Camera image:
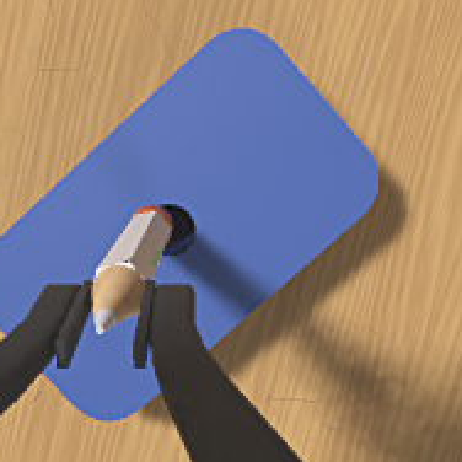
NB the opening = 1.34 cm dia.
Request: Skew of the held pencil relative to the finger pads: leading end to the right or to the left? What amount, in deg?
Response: 1° right
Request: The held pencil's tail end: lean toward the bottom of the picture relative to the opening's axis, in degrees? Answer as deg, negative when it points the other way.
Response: 1
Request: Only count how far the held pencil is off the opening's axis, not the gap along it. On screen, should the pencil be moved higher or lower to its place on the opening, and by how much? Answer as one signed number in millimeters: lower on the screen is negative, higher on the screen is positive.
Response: -2.4 mm
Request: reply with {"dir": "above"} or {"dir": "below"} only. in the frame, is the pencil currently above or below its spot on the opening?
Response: {"dir": "above"}
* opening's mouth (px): (169, 230)
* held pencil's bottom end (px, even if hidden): (152, 225)
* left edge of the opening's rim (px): (143, 230)
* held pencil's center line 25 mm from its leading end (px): (144, 241)
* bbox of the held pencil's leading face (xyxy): [135, 208, 169, 241]
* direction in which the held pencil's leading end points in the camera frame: [0.02, -0.21, 0.98]
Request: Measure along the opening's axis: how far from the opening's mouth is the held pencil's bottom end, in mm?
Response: Unclear from nearly end-on: roughly 0 to 24 mm. A side view would settle it.
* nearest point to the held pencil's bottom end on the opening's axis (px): (167, 234)
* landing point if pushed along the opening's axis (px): (155, 221)
